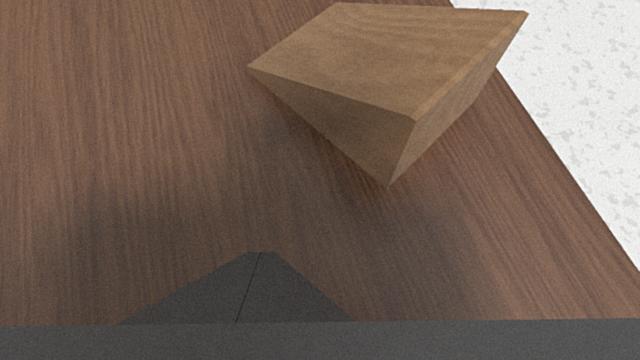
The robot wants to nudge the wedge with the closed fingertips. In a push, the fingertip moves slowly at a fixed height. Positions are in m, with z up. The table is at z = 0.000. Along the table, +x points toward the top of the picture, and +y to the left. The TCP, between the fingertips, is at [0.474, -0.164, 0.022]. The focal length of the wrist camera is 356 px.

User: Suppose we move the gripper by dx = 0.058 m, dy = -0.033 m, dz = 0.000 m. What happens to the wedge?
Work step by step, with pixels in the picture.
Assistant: The push goes from [262, 261] to [374, 84].
In the picture, it goes mostly up.
The center of mass is at [384, 77]. Projected to the push's height, it's at [388, 62].
The push's line passes through the center of mass.
Pushing up, through the center of mass, slides it with almost no turn.
Answer: It slides along with almost no turn.

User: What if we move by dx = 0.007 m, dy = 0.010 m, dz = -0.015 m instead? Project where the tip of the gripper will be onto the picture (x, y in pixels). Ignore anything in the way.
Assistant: [238, 249]
